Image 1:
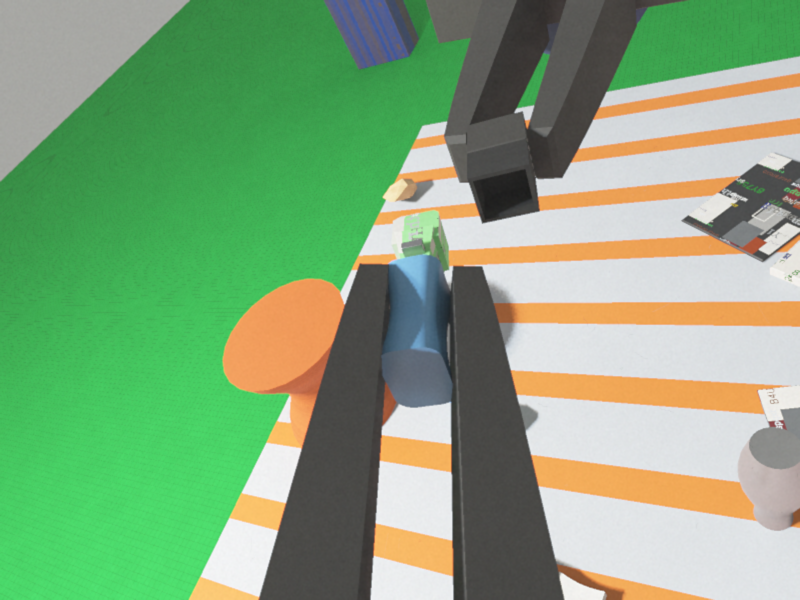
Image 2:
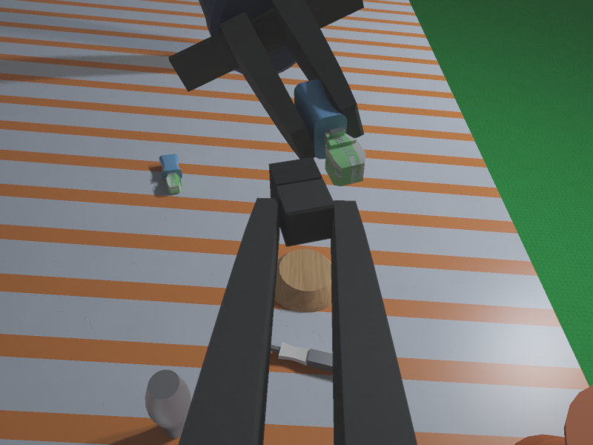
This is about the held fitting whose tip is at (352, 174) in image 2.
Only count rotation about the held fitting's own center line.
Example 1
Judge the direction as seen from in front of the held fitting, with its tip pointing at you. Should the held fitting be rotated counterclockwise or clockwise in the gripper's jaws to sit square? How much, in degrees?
Counterclockwise, 16 deg

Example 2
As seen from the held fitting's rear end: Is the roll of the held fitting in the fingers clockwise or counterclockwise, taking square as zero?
Counterclockwise

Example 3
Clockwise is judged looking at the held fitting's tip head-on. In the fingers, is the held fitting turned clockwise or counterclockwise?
Clockwise
